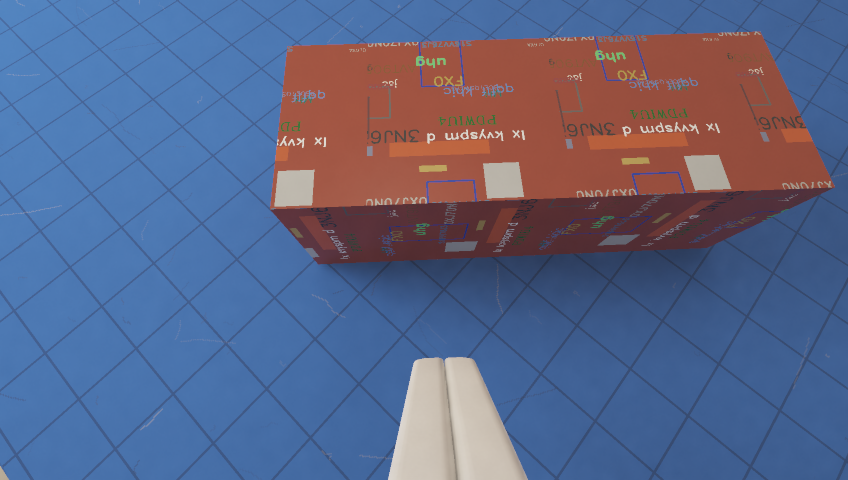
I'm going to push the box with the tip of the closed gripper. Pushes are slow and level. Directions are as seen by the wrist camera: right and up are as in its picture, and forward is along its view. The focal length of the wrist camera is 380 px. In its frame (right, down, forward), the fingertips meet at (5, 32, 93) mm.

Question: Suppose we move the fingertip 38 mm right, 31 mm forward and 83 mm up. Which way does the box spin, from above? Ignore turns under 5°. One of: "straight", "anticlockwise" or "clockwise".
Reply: straight

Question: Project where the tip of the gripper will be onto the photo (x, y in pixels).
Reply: (555, 84)
